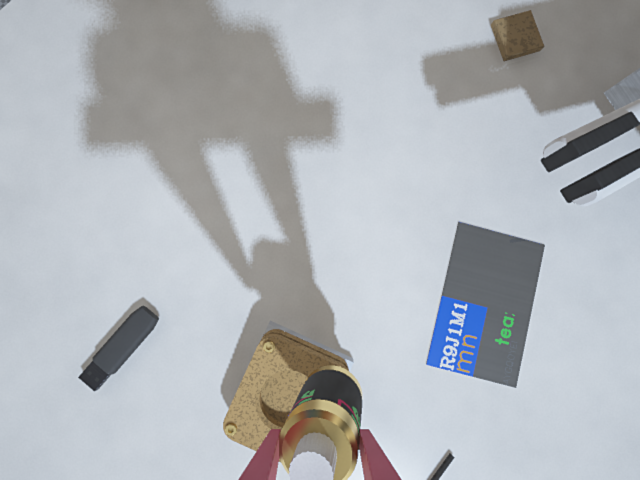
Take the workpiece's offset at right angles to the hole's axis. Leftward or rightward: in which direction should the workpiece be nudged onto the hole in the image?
Leftward
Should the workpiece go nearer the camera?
No
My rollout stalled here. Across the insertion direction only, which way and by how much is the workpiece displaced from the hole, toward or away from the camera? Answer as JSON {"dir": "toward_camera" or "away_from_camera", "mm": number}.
{"dir": "toward_camera", "mm": 10.1}
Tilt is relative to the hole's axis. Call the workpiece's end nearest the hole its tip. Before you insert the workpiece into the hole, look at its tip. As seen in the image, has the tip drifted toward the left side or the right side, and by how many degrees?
The right side, 8 degrees
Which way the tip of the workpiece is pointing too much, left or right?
It points too much to the right.
